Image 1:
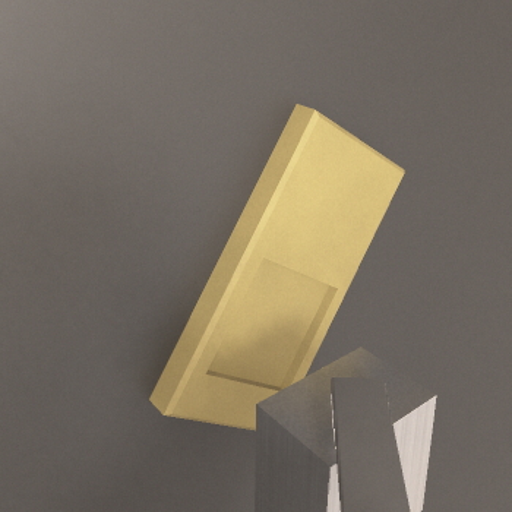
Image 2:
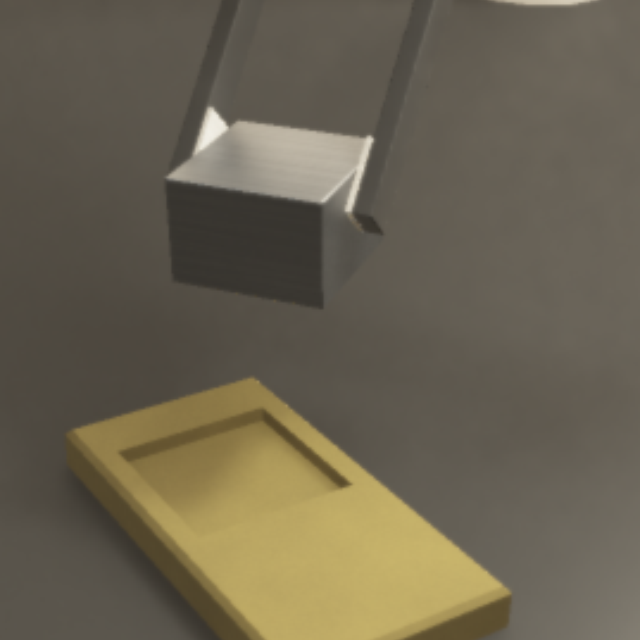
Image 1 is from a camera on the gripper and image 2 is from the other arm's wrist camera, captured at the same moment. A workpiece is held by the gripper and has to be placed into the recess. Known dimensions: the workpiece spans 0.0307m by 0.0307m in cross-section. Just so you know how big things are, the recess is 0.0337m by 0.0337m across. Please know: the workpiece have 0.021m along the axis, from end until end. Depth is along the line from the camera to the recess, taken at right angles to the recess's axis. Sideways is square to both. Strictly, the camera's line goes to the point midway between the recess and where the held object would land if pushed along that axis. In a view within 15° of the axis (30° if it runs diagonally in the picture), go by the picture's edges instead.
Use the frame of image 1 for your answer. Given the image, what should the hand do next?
Swing the workpiece's tail end 2° to the near side, pivoting on its leading end. Twist it 34° clockwise, as seen from its tail end. Move the workpiece 15 mm toward the top of the picture and 14 mm to the far side. Then push it straight in.
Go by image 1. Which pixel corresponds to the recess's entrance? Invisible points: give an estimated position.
(275, 328)
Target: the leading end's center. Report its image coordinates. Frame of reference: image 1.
(308, 430)
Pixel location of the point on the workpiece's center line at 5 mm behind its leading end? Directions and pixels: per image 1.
(324, 444)
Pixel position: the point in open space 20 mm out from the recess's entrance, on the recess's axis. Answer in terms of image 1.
(325, 364)
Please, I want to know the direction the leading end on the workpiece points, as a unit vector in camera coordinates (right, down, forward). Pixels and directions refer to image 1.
[-0.62, -0.27, 0.74]
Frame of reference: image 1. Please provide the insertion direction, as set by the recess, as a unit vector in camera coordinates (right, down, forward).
[-0.59, -0.26, 0.76]
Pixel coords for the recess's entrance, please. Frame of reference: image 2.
(233, 467)
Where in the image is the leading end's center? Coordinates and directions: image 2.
(280, 261)
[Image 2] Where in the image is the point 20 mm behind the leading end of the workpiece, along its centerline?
(277, 163)
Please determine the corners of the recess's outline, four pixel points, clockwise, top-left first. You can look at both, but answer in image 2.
(117, 451), (262, 407), (352, 484), (199, 537)
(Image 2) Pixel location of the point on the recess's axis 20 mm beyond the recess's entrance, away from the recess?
(232, 378)
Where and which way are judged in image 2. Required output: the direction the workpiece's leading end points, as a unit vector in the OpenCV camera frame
[0.02, 0.84, 0.55]
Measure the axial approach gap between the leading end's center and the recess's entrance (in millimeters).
36 mm
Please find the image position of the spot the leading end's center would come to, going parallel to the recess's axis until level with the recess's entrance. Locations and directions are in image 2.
(278, 420)
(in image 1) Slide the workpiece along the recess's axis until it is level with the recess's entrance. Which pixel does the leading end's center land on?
(216, 352)
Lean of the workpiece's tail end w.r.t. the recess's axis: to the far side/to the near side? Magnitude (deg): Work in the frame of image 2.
Near side, 1°
